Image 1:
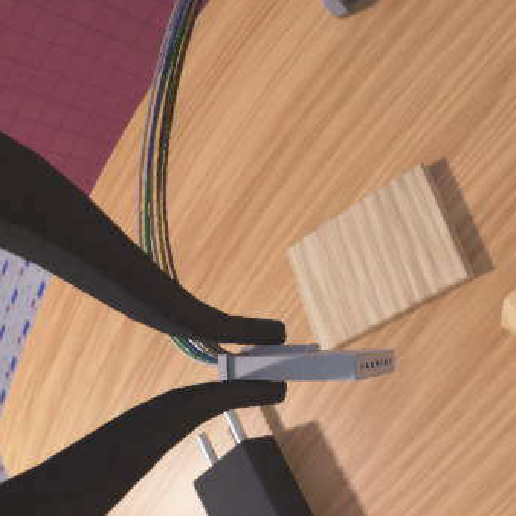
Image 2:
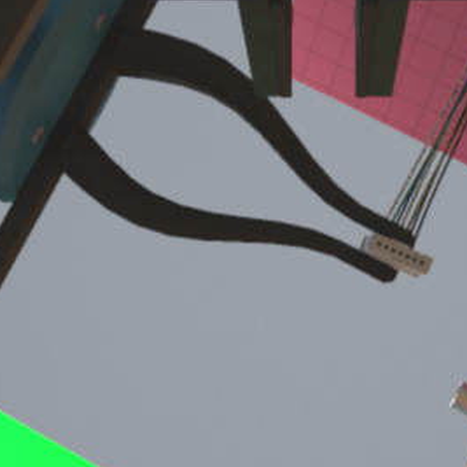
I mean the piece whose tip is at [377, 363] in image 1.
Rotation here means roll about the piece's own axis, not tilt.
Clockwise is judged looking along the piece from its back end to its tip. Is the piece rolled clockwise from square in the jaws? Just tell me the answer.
yes

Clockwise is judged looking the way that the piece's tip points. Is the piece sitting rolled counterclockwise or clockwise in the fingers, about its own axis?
clockwise

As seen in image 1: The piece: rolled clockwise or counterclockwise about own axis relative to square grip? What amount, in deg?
counterclockwise, 4°

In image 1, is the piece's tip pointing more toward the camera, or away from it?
toward
